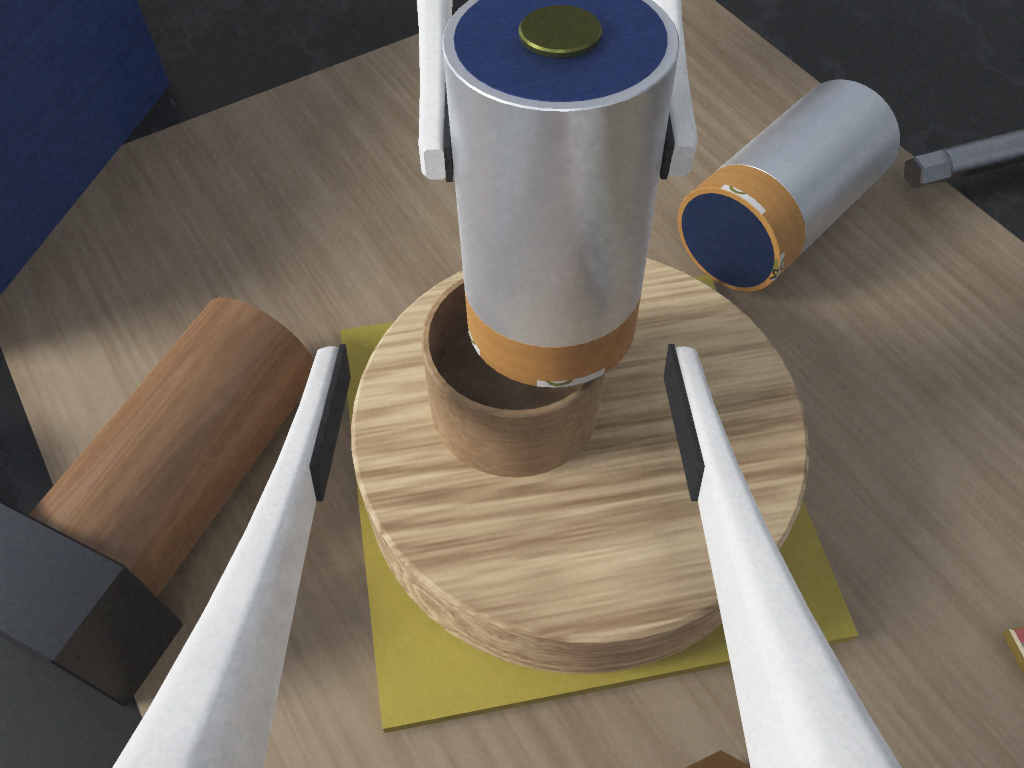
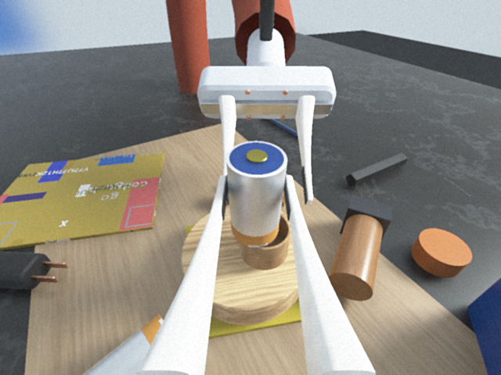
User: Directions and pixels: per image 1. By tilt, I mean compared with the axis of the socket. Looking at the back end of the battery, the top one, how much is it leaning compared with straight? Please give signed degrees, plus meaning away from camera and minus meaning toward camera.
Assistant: +3.1°
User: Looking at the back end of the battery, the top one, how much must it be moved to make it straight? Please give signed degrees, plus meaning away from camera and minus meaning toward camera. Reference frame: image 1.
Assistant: -3.1°
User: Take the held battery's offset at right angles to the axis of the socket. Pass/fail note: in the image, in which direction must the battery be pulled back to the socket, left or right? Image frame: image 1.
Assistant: Left
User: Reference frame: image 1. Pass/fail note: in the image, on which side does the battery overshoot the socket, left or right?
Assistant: Right
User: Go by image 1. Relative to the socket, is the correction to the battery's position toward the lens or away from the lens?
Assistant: Toward the lens
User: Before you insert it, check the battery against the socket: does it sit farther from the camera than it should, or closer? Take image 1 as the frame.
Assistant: Farther
